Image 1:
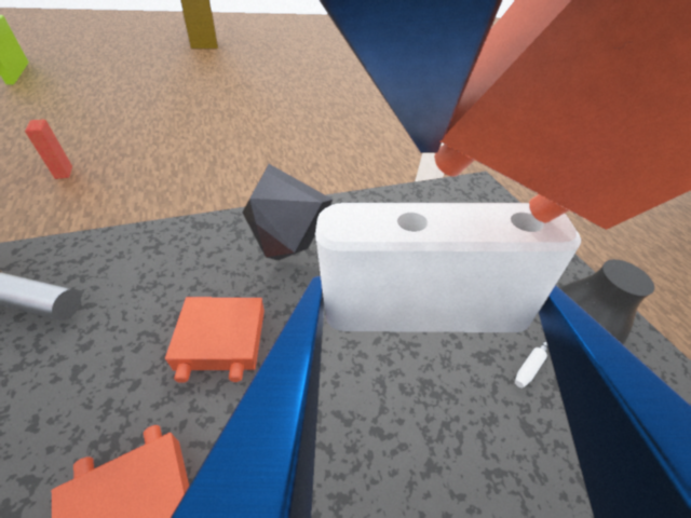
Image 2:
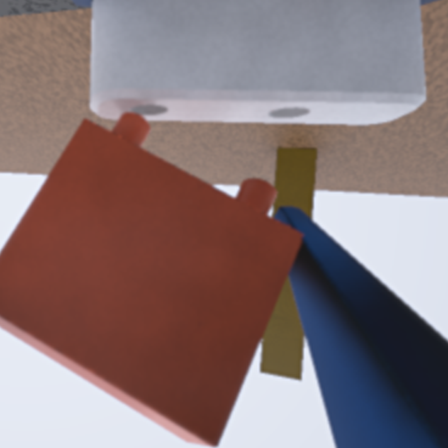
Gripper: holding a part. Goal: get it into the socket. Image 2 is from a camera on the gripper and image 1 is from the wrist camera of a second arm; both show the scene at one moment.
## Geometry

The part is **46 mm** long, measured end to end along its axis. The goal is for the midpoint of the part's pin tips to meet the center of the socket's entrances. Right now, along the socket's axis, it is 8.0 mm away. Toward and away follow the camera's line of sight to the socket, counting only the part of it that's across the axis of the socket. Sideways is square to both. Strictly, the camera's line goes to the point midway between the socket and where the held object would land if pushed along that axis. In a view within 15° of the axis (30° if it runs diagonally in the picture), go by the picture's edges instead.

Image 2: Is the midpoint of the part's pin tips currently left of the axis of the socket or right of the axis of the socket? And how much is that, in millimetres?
left, 3.8 mm
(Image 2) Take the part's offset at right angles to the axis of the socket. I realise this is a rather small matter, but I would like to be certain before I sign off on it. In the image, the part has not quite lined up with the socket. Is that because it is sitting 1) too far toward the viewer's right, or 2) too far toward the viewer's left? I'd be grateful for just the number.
2
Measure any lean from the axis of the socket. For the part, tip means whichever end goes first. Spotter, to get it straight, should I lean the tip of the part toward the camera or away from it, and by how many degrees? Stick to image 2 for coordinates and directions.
Toward the camera, 23°
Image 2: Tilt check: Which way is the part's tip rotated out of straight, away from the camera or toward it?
The tip is rotated 23° away from the camera.
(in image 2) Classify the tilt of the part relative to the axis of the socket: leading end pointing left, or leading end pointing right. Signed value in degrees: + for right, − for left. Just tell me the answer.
22
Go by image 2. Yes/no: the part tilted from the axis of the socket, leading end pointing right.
yes
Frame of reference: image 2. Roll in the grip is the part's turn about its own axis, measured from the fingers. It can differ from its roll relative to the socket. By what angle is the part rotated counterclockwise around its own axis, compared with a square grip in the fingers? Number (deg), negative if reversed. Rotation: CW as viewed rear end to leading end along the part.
-4
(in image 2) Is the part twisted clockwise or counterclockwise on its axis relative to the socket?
clockwise
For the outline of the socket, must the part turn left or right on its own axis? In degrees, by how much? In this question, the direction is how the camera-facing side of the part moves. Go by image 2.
left, 3°
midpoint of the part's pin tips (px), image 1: [494, 189]
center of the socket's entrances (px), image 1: [469, 221]
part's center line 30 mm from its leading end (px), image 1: [651, 72]
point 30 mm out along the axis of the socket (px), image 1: [509, 83]
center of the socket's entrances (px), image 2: [218, 111]
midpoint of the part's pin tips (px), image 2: [197, 153]
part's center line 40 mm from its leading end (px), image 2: [100, 338]
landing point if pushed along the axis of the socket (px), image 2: [197, 112]
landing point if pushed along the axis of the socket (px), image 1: [484, 218]
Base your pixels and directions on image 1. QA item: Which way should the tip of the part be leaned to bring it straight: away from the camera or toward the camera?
The tip should be leaned 4° toward the camera.
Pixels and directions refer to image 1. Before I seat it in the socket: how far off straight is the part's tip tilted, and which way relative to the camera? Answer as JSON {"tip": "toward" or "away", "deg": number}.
{"tip": "away", "deg": 4}
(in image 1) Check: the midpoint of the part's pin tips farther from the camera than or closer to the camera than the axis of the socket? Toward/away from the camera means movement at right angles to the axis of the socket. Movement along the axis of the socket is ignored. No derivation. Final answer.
farther
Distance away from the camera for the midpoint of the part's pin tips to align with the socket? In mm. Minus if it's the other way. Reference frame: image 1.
-2.4
